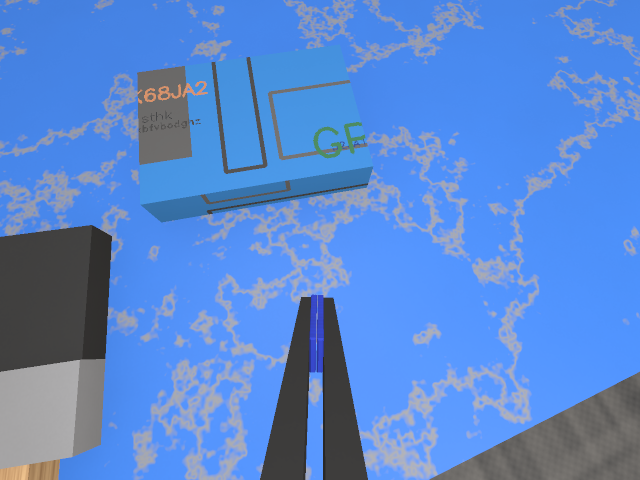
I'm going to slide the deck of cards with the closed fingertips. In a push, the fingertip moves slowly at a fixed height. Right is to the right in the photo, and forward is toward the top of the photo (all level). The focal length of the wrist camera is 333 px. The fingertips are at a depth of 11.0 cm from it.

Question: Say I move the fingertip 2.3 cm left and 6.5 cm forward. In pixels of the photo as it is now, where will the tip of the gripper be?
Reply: (257, 142)

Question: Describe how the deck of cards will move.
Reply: It slides along with almost no turn.
